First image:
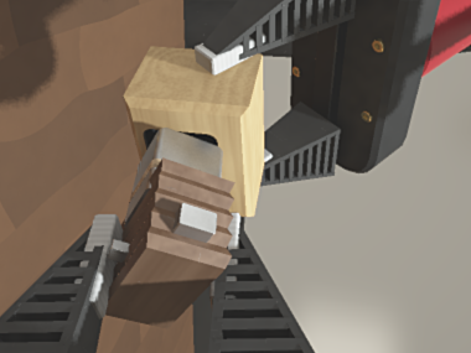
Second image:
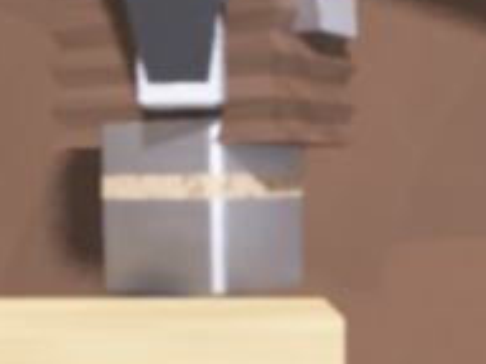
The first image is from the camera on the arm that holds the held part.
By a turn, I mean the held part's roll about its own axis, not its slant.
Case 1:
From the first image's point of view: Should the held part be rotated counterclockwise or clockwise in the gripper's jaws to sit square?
Counterclockwise
